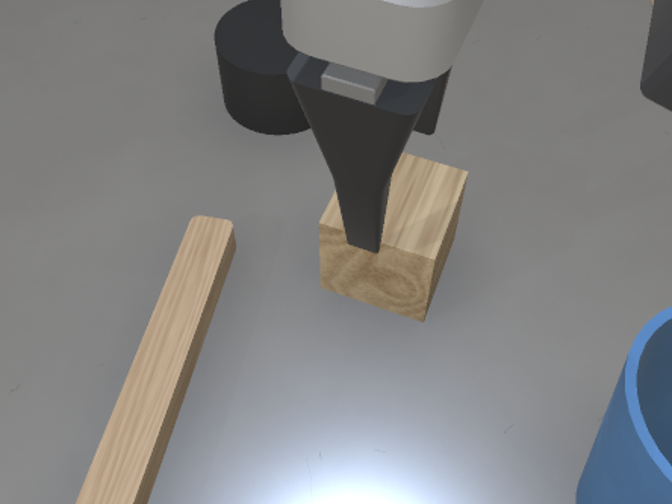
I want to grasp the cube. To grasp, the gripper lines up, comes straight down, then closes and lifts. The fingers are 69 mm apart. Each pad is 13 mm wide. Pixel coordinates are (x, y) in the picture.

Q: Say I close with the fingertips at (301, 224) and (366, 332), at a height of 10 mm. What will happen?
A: It slips out as the fingers close.
